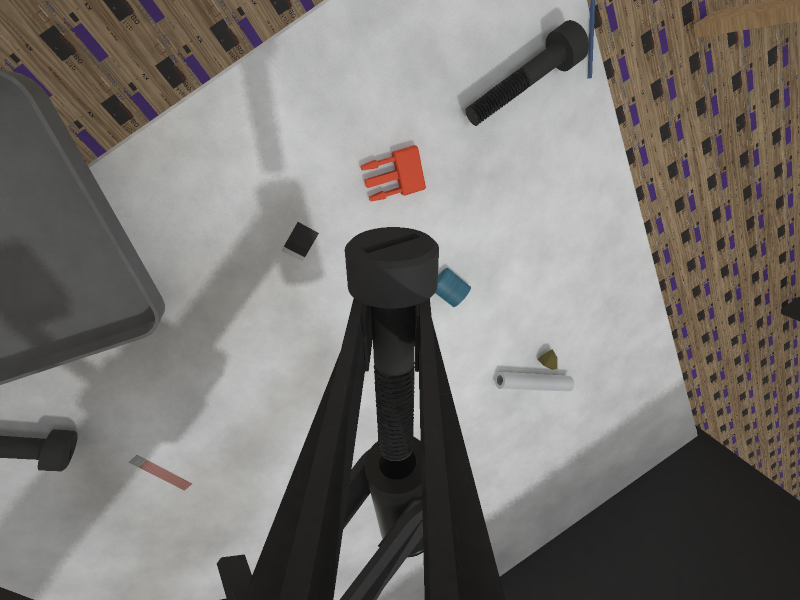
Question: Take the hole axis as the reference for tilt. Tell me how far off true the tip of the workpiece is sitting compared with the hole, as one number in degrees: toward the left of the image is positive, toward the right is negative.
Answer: 5°
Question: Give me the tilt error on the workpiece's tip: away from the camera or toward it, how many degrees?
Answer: Toward the camera, 4°
